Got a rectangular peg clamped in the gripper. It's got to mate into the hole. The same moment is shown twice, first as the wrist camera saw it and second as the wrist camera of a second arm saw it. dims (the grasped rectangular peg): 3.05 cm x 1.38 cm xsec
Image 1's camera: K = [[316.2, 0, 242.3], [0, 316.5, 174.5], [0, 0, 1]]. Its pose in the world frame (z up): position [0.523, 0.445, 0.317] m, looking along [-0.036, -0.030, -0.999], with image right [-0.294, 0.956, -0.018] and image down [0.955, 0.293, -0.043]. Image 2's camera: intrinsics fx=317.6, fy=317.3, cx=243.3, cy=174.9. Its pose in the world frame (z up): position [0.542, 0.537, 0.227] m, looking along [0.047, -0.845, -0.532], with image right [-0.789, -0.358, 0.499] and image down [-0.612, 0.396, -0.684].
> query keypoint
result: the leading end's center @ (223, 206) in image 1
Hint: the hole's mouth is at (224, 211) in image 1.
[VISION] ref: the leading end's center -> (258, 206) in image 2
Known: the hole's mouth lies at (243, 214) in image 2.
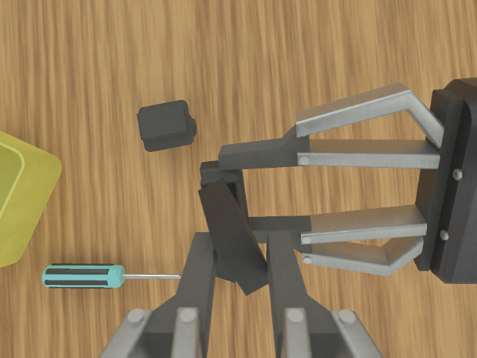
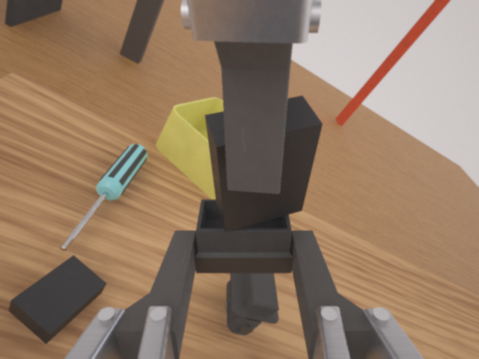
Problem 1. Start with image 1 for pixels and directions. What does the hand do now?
Swing the rectangular peg's tail end 14.6° left and 3.0° farther from the camera, pivoting on its leading end. Turn it 17.1° clockwise, as seen from its tail end. Shift the rectangular peg 6 mm farther from the camera. Then slide it straight in.

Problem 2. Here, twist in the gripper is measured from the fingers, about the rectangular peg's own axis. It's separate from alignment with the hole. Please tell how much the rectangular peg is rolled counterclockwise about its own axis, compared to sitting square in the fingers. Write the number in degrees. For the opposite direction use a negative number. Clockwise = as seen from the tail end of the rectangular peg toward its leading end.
24.4
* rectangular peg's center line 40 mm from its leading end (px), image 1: (244, 258)
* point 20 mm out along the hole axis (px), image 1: (221, 235)
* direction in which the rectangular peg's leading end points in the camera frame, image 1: [-0.26, -0.43, 0.87]
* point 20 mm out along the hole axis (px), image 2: (243, 172)
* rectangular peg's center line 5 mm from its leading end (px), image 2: (258, 199)
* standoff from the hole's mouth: 5 mm
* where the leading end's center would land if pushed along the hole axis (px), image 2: (258, 215)
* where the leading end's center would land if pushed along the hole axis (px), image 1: (224, 201)
